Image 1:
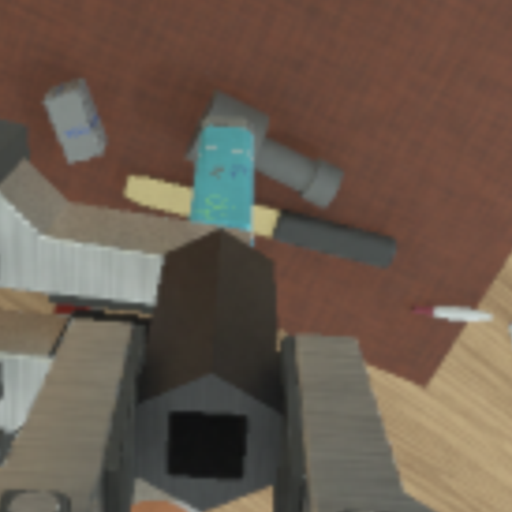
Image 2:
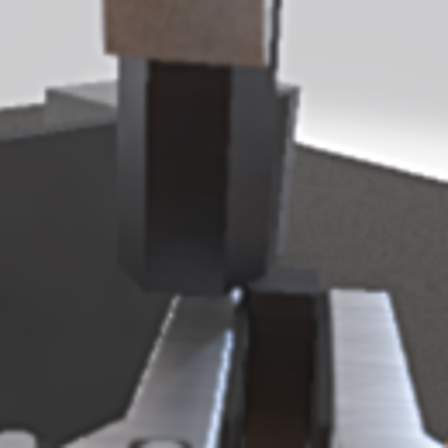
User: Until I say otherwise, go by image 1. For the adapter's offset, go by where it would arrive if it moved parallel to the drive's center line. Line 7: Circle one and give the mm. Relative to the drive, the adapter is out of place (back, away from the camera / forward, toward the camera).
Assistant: Forward, toward the camera, 13.2 mm
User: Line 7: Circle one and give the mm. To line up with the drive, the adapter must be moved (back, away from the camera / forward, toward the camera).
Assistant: Back, away from the camera, 13.2 mm
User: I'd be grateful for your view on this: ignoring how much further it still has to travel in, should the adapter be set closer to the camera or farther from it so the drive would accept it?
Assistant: farther
